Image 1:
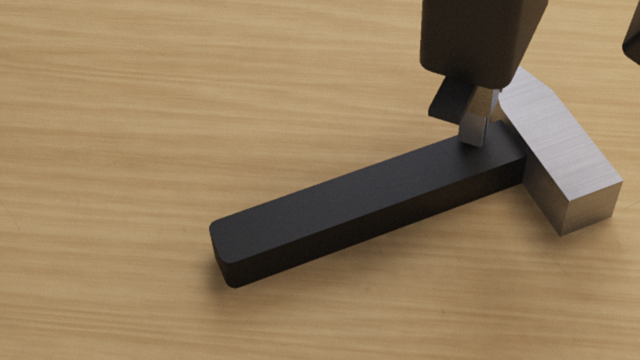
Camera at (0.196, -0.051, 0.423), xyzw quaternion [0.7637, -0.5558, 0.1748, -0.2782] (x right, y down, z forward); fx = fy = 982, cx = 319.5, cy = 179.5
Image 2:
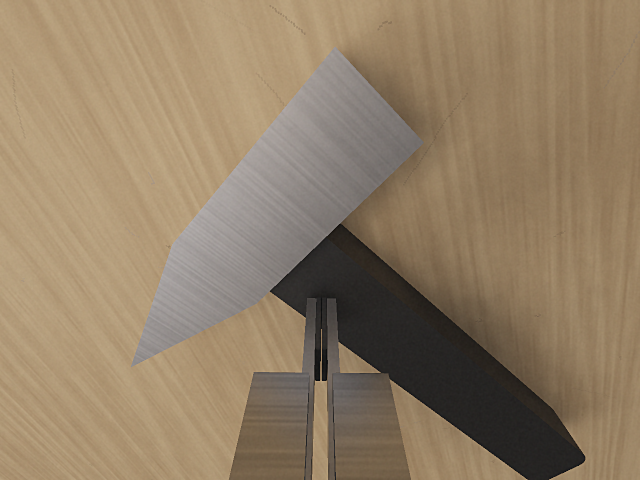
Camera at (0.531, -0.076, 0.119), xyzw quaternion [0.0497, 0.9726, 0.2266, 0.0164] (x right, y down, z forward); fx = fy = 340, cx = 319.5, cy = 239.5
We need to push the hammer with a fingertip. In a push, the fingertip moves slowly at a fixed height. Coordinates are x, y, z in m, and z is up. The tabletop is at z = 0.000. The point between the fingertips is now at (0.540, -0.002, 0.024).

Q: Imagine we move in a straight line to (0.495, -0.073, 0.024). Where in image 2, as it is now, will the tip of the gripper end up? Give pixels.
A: (469, 67)

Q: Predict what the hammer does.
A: It slides along with almost no turn.

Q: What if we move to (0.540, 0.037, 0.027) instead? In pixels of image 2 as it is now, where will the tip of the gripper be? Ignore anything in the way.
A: (331, 394)

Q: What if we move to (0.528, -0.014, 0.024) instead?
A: (352, 279)
